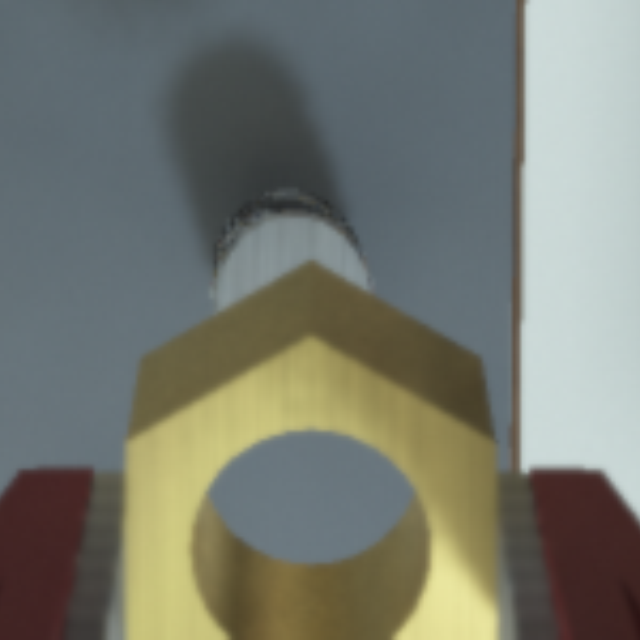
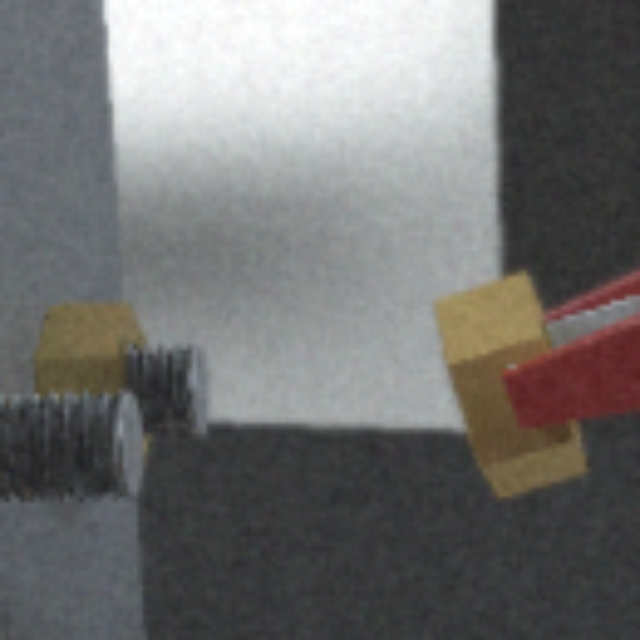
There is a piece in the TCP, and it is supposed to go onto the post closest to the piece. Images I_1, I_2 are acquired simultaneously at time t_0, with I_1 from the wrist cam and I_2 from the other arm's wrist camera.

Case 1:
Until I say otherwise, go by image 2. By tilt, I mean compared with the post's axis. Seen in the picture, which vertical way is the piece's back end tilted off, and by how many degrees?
Up, 16°
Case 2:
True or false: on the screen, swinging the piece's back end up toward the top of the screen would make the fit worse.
True
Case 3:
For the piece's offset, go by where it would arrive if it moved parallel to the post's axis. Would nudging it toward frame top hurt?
Yes
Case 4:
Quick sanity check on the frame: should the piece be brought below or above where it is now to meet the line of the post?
Below
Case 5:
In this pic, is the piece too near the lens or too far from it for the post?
Too near
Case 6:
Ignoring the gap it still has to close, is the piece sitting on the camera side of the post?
Yes
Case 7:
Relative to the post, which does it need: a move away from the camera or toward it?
away
